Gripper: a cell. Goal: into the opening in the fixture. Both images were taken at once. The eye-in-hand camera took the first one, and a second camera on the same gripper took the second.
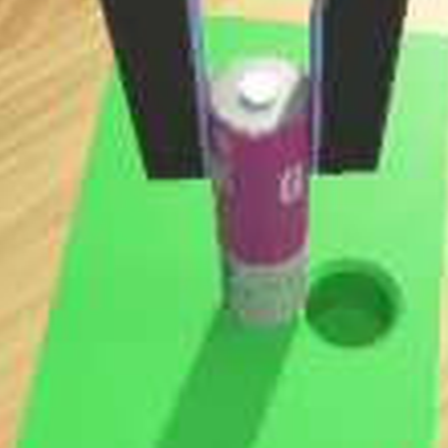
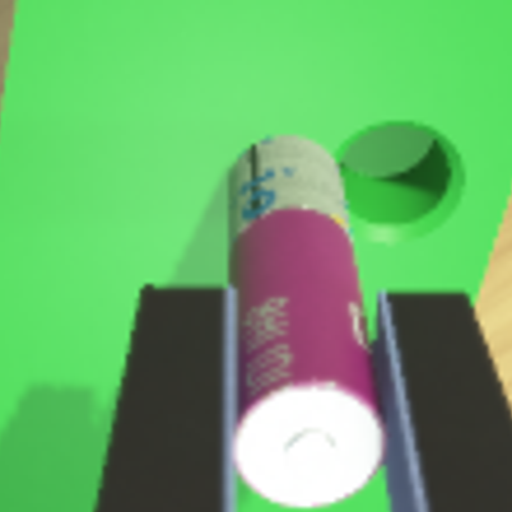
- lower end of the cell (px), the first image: [263, 291]
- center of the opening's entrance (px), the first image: [349, 303]
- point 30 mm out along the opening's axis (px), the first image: [360, 205]
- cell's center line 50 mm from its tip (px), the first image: [259, 92]
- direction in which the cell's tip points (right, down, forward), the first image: [0.02, 0.56, 0.83]
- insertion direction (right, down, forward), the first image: [0.02, 0.52, 0.85]
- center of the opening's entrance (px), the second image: [394, 183]
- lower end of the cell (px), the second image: [284, 185]
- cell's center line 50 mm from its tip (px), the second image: [310, 448]
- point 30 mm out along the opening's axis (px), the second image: [428, 324]
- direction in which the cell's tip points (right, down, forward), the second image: [-0.07, -0.38, 0.92]
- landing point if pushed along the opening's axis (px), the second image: [283, 172]
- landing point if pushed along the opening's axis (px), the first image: [263, 300]

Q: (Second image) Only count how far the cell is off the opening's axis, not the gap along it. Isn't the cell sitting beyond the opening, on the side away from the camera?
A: No

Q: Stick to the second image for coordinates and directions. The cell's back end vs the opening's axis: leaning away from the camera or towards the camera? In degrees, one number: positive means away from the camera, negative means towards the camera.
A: -2

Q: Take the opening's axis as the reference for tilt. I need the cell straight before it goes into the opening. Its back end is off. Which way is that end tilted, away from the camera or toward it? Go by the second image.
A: Toward the camera.

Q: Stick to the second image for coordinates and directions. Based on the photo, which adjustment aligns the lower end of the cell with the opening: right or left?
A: right

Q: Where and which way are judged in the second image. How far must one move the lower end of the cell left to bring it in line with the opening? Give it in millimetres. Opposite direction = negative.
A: -13.8

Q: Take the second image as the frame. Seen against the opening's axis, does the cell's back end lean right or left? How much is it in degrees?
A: 0°

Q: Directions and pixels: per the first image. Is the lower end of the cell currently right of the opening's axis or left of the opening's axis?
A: left

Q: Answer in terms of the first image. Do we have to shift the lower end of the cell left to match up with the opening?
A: no
